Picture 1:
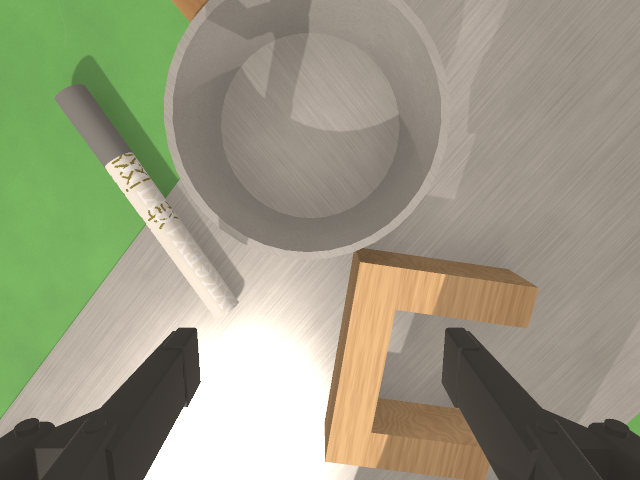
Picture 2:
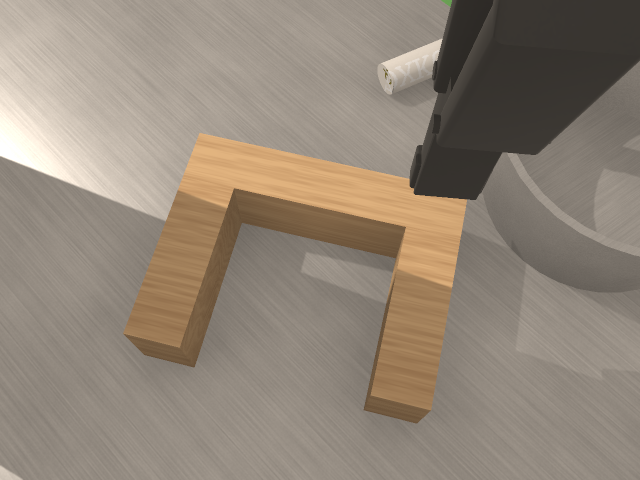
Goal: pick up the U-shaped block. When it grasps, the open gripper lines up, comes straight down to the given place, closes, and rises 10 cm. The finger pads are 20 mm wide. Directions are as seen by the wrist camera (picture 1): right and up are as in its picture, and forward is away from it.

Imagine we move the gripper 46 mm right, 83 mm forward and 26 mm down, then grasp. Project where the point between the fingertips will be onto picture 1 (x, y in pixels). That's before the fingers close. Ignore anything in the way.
[401, 358]

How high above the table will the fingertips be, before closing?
14 mm

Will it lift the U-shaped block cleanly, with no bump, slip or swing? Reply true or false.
true

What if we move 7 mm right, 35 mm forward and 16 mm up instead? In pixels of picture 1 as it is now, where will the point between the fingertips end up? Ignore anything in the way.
[335, 298]

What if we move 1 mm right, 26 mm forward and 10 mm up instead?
[323, 314]
